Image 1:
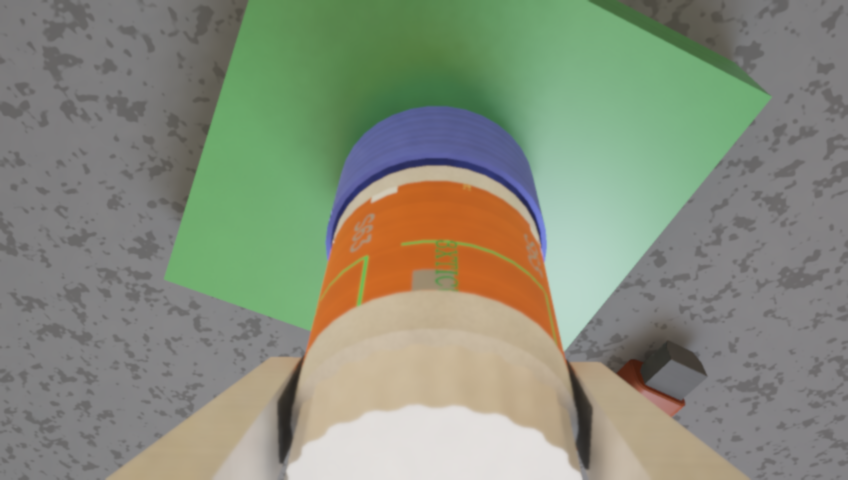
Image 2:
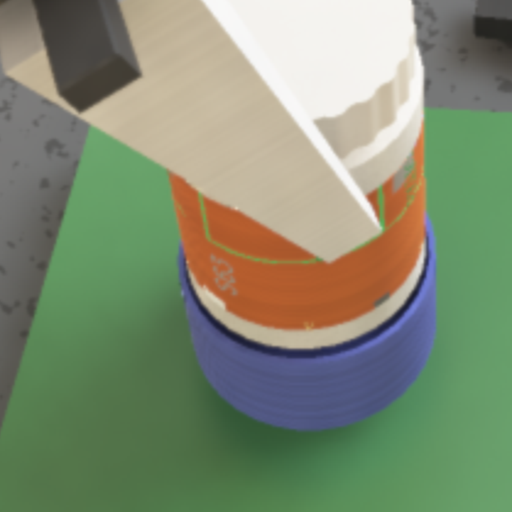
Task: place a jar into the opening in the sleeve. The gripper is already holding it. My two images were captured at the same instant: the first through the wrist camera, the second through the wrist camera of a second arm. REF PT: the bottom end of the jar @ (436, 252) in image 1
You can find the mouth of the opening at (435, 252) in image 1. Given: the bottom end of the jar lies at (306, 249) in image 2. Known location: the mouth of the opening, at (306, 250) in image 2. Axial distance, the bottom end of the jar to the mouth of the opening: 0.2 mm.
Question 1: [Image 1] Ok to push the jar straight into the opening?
Yes. It's lined up and straight, so slide it straight in.
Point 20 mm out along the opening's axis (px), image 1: (435, 305)
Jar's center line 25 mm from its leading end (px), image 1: (435, 320)
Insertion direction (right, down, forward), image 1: [0.02, -0.56, 0.83]
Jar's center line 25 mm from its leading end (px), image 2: (298, 176)
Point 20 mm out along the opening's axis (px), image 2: (299, 192)
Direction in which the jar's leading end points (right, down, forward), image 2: [0.06, 0.71, 0.70]
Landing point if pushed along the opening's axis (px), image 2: (306, 250)
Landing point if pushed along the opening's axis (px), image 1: (436, 252)
